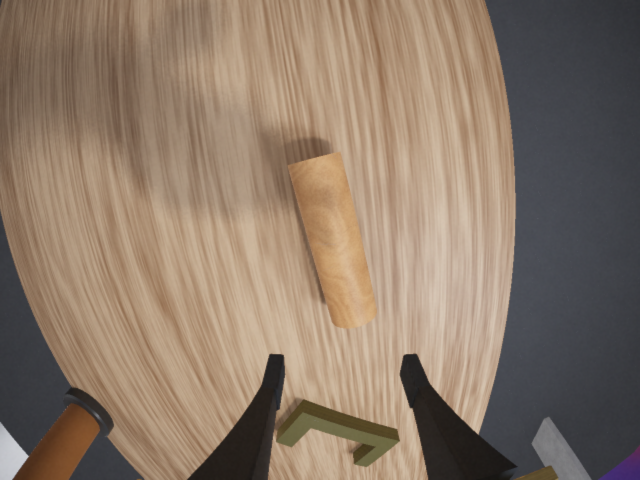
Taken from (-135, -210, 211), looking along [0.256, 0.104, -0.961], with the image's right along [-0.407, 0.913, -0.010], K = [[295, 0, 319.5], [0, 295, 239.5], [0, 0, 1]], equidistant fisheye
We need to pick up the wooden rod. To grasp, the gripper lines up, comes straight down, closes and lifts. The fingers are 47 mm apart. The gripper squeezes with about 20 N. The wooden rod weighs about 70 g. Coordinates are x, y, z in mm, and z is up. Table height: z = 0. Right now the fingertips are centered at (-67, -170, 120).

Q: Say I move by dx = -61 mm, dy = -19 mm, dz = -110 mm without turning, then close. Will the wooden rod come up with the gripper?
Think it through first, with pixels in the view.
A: Open fingertips: (312, 178) and (380, 181)
Their height above the table: 10 mm
Way in: a finger hits the wooden rod at (309, 173).
Answer: No.
